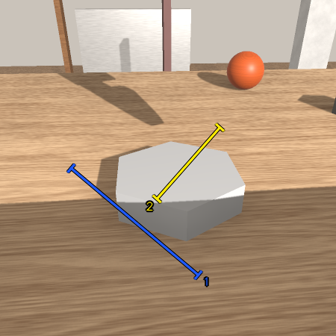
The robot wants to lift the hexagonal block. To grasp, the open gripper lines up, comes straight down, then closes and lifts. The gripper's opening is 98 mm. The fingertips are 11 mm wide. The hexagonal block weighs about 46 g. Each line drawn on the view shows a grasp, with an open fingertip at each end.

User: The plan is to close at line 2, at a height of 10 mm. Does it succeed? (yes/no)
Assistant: no
